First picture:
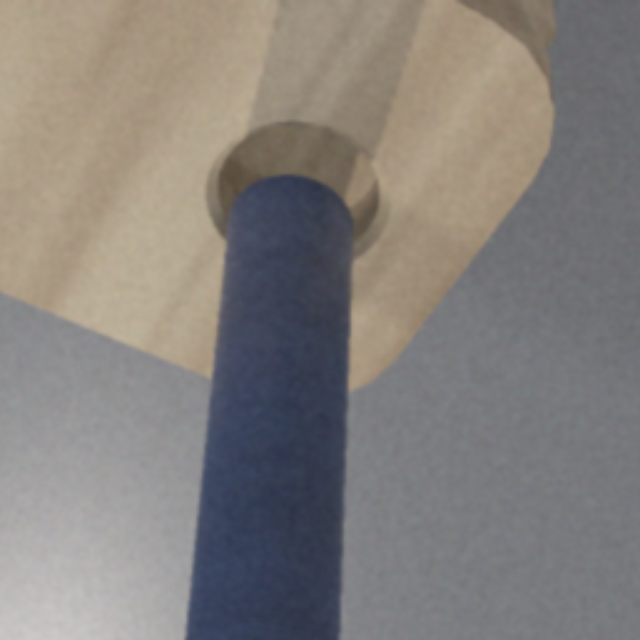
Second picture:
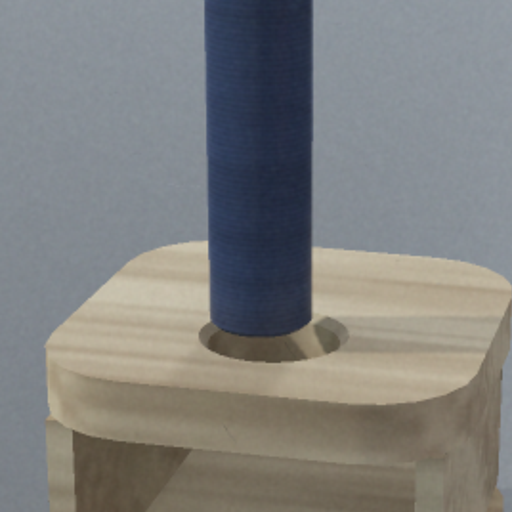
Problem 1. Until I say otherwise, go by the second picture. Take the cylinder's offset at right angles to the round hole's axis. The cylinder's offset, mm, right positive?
-1 mm

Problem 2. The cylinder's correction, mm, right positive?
1 mm

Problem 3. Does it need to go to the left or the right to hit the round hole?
right
